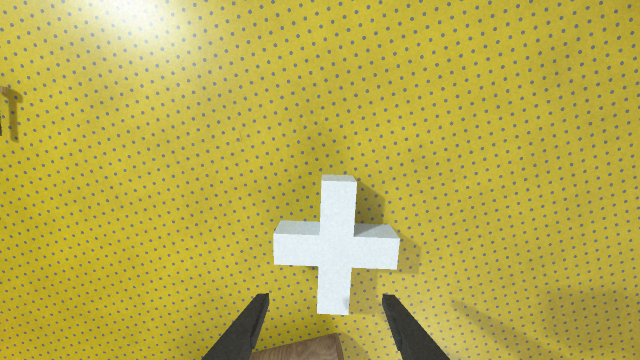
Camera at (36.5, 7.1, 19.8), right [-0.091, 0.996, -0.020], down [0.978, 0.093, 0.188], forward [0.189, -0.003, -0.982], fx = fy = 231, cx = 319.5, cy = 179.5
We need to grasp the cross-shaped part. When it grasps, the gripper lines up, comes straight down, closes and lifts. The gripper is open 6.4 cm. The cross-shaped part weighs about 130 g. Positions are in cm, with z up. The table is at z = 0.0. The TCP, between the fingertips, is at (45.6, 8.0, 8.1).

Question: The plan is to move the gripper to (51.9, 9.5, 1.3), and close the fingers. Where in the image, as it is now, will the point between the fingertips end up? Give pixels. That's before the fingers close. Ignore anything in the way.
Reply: (335, 309)

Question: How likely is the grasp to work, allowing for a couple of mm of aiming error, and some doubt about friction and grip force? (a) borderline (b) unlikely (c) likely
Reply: b
